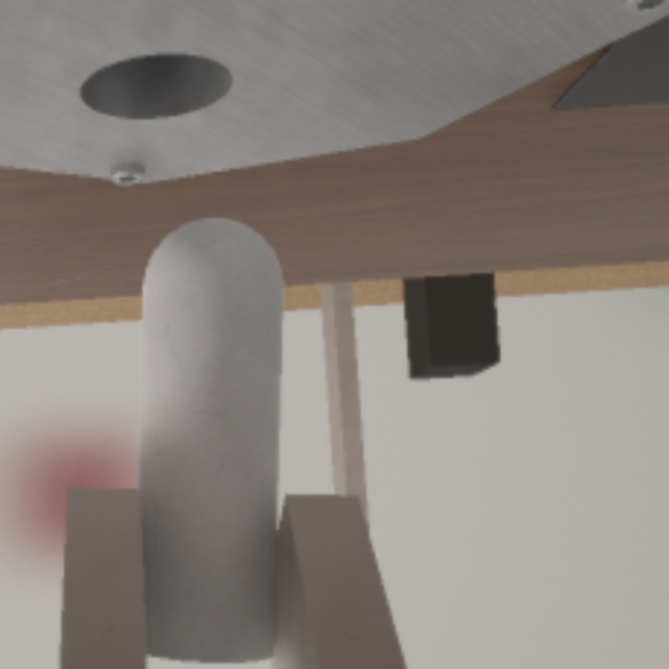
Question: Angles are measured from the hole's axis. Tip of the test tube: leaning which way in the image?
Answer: Right
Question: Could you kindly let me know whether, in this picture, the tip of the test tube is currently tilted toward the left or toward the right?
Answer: The tip is tilted toward the right.
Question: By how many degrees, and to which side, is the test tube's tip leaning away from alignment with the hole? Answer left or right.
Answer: 5 degrees, right
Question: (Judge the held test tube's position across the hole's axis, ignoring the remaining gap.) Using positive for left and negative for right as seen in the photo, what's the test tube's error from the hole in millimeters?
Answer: -6.5 mm
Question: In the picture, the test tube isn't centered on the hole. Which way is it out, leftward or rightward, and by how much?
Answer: Rightward, 6.5 mm
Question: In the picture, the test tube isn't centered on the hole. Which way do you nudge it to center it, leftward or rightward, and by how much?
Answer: Leftward, 6.5 mm
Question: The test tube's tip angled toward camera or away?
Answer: toward
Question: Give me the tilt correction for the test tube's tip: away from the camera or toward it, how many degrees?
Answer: Away from the camera, 3°
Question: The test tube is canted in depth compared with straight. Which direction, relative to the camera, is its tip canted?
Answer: Toward the camera
